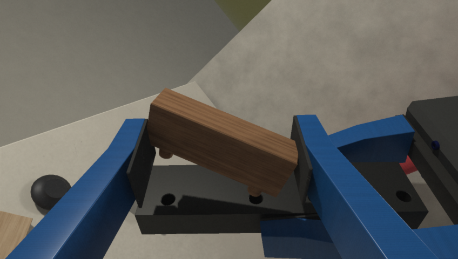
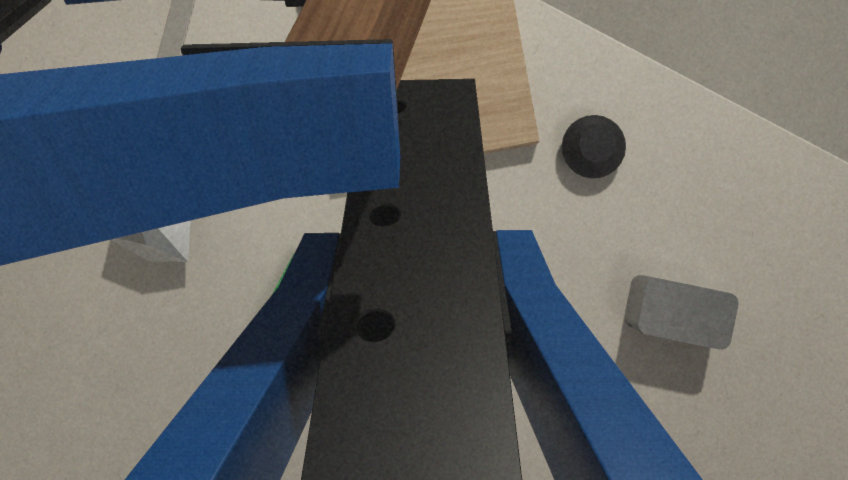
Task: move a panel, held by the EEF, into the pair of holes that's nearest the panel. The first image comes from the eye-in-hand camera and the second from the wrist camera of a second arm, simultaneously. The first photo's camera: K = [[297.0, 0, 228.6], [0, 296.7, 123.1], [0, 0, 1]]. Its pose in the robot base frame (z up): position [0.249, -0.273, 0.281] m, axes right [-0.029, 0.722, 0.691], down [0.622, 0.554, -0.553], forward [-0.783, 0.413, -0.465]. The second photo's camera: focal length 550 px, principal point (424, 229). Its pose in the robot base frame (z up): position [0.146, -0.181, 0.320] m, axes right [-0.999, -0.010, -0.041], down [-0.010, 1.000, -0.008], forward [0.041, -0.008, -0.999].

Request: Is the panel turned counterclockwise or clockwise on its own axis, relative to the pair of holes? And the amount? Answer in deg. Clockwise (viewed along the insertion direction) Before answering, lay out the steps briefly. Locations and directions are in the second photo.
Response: Across its leading end, its midline runs from (370, 83) to (396, 88)
Matched to the pair of holes, that would run from (369, 86) to (397, 85)
So it's rolled about 16° clockwise
Answer: Clockwise, 16 deg
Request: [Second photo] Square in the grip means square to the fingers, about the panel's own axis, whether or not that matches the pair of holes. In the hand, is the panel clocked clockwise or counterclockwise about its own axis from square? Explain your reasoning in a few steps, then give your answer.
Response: Across its leading end, its midline runs from (370, 83) to (396, 88)
Square in the fingers, that would run from (369, 86) to (397, 85)
So it's rolled about 16° clockwise
Answer: Clockwise
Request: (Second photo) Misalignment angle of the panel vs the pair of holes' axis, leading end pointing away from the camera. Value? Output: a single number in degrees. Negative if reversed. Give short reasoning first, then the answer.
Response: If it were straight, the panel would be seen about 60° from end-on
It's seen about 43° from end-on
Its back end leans 60 - 43 = 17° towards the camera, so its leading end points away from the camera
Answer: 17
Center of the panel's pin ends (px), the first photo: (209, 172)
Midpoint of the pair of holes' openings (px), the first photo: (211, 198)
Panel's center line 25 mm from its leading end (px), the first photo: (224, 132)
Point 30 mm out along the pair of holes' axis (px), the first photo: (207, 154)
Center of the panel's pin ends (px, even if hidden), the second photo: (383, 85)
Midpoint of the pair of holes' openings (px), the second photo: (389, 154)
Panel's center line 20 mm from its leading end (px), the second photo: (370, 9)
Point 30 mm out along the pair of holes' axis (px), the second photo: (378, 34)
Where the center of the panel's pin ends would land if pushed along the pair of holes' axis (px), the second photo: (389, 154)
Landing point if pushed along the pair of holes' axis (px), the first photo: (211, 198)
